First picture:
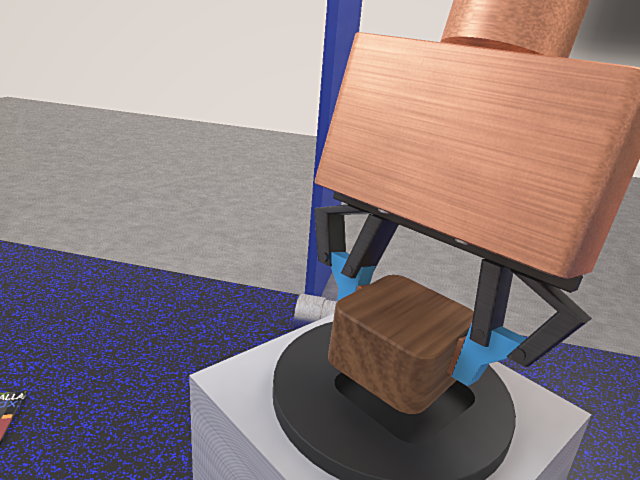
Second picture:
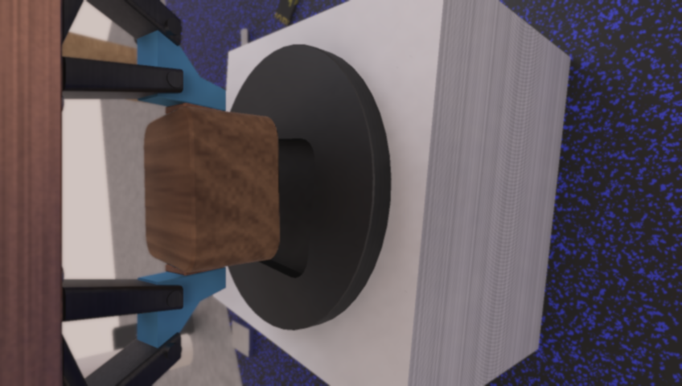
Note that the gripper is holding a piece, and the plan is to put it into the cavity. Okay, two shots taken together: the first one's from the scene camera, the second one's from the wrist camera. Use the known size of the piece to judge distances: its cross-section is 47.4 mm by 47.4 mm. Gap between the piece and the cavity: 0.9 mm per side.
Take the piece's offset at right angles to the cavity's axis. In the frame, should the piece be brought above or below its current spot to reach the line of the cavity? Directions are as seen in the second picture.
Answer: Below
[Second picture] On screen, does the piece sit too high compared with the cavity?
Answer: Yes
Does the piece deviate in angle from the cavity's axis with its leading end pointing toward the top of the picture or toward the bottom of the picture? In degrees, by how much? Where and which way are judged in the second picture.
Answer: up, 2 deg
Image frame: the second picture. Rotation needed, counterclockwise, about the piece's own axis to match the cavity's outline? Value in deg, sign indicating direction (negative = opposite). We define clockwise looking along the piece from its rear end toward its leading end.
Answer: -6
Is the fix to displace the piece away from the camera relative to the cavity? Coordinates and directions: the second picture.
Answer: No
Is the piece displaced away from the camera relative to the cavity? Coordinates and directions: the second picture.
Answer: Yes
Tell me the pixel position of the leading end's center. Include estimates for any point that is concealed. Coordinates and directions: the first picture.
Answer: (396, 363)
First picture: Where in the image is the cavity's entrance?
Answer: (404, 388)
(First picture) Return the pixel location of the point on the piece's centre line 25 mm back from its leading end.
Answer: (407, 315)
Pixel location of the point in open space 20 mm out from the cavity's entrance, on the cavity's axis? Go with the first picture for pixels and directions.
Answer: (411, 351)
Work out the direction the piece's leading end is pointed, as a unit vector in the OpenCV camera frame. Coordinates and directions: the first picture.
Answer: [-0.12, 0.90, 0.42]
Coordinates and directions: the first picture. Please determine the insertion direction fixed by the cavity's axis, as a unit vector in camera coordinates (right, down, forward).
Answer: [-0.08, 0.91, 0.40]
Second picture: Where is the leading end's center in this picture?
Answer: (245, 188)
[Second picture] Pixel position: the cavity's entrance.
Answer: (272, 203)
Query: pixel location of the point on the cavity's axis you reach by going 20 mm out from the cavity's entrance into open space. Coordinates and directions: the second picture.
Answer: (222, 203)
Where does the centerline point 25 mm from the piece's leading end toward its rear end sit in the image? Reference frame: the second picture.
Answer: (173, 189)
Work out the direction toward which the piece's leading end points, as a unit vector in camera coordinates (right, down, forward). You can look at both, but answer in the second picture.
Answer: [0.75, -0.02, 0.67]
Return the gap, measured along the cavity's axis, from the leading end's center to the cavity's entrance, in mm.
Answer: 11 mm
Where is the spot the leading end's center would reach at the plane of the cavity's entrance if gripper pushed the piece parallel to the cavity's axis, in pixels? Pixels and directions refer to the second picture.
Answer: (271, 189)
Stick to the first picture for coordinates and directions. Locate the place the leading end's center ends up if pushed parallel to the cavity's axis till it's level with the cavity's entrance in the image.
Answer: (392, 383)
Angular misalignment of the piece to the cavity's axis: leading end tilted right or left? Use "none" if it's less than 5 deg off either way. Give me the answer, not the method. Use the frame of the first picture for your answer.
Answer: none
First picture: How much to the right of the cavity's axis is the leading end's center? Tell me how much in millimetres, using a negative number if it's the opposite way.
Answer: -5
